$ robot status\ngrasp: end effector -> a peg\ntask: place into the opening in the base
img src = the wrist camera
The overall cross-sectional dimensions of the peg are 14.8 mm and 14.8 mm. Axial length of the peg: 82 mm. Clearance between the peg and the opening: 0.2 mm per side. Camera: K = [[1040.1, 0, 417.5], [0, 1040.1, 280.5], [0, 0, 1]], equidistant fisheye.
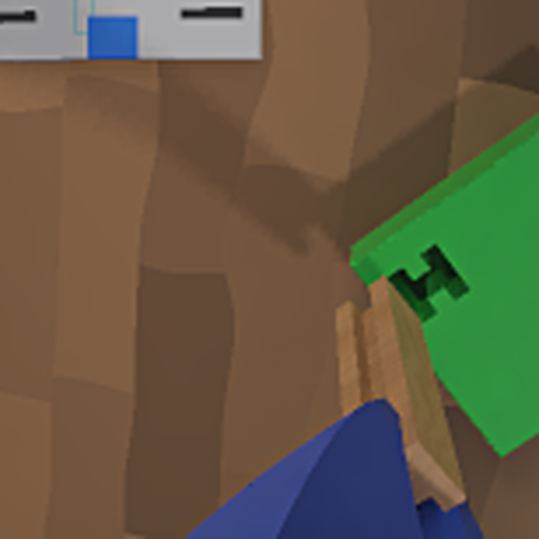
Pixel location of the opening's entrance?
(429, 284)
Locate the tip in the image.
(378, 315)
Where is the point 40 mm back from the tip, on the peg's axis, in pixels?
(390, 387)
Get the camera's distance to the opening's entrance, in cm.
26.3 cm
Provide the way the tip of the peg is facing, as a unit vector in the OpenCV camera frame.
[-0.10, -0.34, 0.93]
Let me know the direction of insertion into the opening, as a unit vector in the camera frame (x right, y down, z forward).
[-0.04, -0.29, 0.96]
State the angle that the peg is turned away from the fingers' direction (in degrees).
7.6 deg
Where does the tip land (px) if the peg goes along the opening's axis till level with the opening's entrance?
(378, 301)
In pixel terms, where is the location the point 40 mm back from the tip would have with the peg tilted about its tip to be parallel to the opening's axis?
(378, 377)
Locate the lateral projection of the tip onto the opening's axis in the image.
(431, 297)
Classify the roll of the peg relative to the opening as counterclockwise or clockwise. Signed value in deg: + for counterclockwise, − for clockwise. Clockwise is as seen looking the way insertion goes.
0.0
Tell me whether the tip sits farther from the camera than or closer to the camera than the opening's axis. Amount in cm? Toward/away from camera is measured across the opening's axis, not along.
Farther, 0.36 cm
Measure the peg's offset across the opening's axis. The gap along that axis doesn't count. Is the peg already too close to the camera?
No
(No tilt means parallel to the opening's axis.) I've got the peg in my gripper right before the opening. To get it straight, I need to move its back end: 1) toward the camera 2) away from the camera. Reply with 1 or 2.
1
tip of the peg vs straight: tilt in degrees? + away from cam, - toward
-3.5°
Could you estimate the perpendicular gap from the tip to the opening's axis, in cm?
1.37 cm
